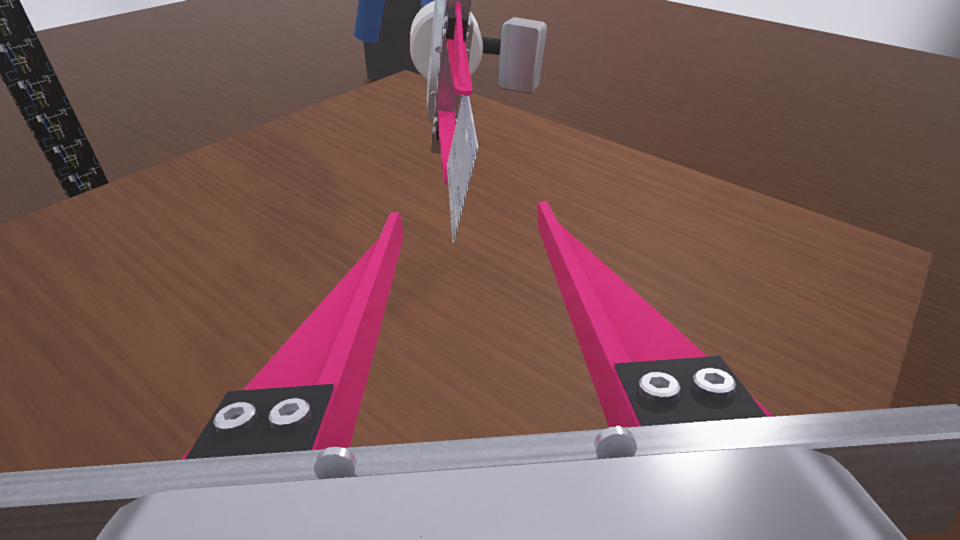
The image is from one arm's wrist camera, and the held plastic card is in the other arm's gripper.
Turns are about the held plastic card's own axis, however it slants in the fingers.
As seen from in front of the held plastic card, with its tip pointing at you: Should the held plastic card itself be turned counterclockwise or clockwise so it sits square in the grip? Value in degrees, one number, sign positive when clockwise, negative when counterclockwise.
-5
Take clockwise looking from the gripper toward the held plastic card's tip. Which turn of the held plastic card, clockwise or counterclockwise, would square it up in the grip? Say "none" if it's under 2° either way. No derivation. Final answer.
clockwise
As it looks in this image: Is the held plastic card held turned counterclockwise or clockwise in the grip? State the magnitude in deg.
clockwise, 5°
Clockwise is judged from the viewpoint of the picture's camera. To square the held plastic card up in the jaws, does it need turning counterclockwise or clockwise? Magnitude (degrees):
counterclockwise, 5°
